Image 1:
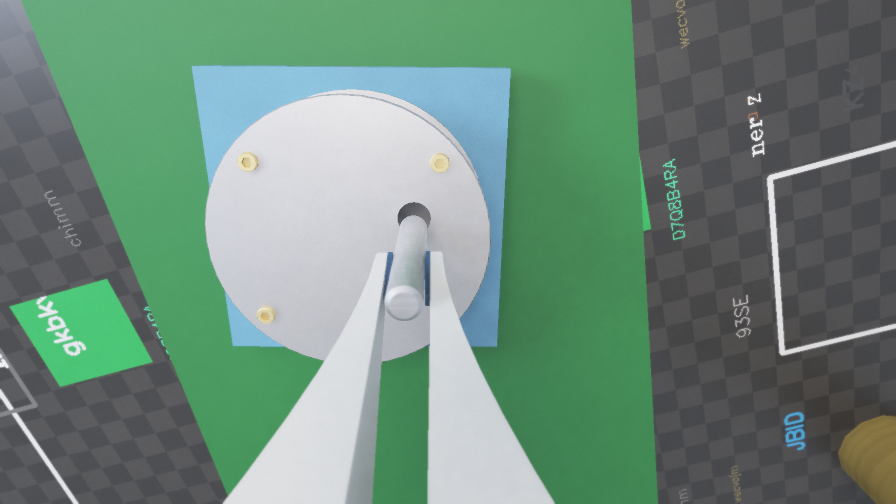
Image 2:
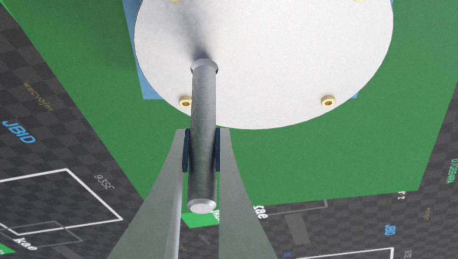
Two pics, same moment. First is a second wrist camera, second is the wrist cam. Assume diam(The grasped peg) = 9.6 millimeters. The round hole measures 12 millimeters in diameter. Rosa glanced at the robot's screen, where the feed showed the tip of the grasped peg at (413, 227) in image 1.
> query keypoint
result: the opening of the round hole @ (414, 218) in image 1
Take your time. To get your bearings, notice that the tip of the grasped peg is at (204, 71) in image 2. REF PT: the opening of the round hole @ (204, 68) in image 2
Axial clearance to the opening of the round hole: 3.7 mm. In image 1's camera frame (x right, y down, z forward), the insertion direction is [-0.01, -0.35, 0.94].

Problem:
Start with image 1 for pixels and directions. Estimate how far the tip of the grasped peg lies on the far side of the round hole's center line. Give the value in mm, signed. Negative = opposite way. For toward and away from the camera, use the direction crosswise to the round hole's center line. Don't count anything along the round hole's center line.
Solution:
2.2
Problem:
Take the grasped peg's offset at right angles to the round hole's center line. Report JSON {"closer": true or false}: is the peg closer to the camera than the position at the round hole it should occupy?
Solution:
{"closer": false}
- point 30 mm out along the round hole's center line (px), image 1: (410, 246)
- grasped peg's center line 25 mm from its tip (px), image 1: (410, 252)
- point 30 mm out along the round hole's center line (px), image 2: (203, 124)
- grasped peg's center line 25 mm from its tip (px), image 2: (203, 118)
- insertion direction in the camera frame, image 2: [-0.02, -0.79, 0.61]
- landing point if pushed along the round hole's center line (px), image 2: (204, 65)
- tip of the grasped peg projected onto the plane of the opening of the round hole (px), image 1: (414, 224)
